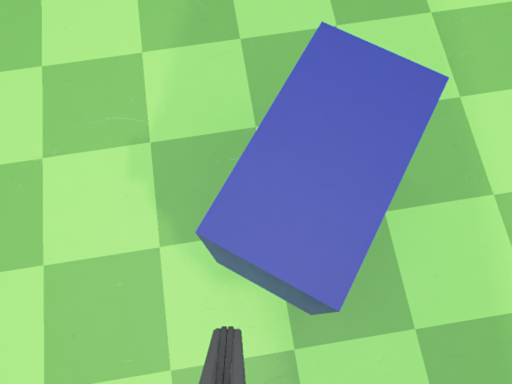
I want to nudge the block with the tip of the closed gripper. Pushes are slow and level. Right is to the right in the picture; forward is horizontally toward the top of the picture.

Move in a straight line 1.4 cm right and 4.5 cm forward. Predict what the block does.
It slides, and turns clockwise by about 5° (seen from above).
